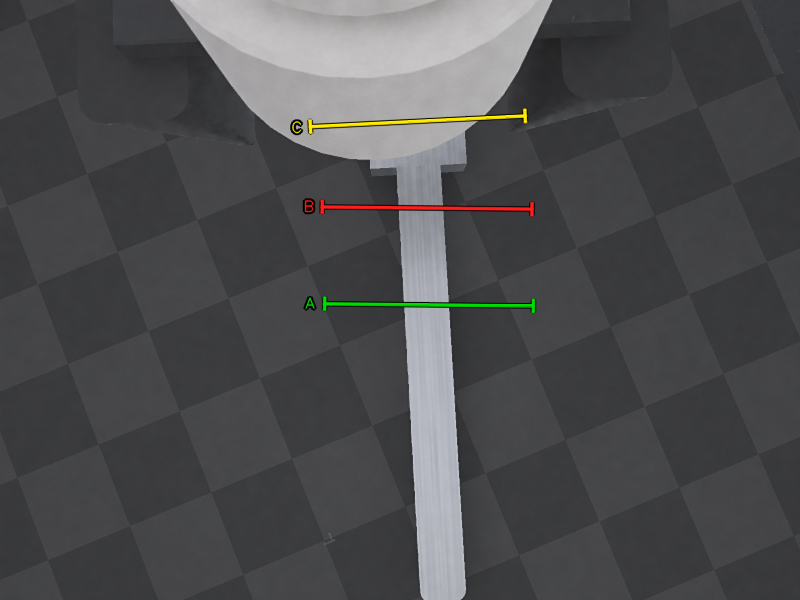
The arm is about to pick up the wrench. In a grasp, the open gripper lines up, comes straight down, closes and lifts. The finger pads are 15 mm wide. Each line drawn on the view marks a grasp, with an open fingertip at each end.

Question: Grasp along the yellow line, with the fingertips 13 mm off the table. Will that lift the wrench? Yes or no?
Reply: No
